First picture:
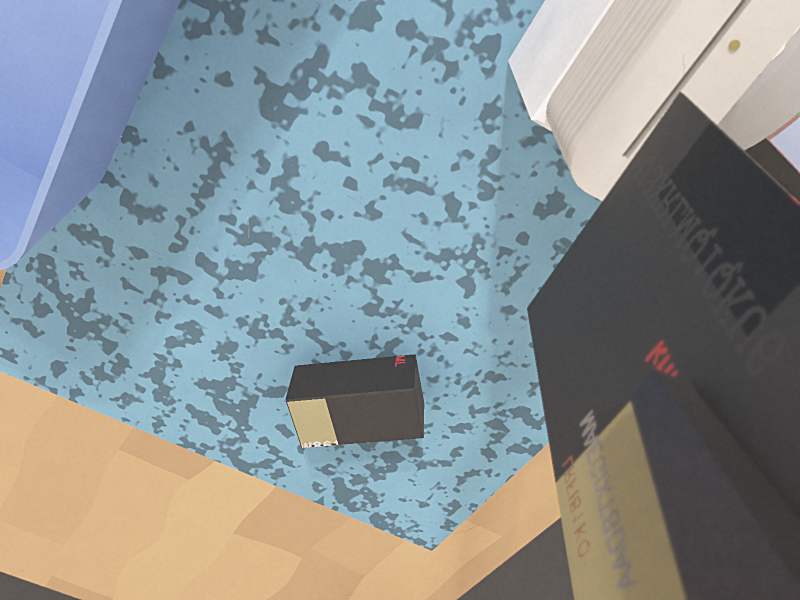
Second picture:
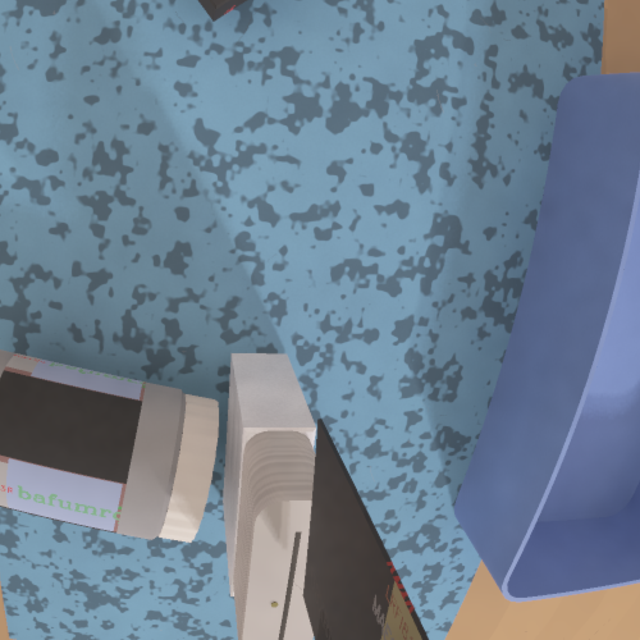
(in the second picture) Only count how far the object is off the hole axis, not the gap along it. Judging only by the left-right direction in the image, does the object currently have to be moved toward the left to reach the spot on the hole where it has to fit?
Yes
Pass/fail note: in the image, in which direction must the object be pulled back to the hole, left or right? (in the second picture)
Left
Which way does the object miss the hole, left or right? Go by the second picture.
right
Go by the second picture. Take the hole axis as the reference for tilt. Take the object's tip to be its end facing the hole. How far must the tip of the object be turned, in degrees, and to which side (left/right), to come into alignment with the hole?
2 degrees, right
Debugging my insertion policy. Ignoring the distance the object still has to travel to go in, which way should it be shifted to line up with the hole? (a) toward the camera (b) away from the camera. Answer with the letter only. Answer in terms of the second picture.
b
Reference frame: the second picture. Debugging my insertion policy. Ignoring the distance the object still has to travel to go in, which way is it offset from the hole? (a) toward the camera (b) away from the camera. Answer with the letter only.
a
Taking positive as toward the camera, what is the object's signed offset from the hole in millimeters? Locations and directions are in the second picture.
+36.1 mm
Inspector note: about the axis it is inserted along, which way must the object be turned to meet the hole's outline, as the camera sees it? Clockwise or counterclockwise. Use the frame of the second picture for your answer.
clockwise
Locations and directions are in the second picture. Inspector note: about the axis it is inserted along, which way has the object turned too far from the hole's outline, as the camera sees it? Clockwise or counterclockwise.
counterclockwise
